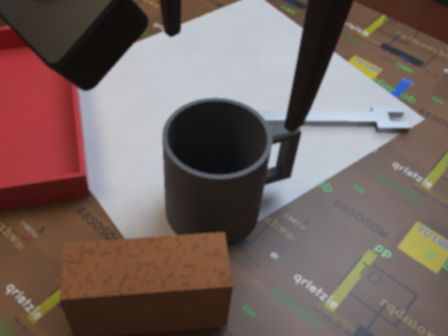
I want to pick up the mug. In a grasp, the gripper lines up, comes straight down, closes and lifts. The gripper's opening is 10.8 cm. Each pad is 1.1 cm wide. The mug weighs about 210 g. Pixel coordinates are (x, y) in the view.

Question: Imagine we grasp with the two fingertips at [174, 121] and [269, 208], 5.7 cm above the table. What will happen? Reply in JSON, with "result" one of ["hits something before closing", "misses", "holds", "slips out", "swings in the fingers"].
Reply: {"result": "holds"}
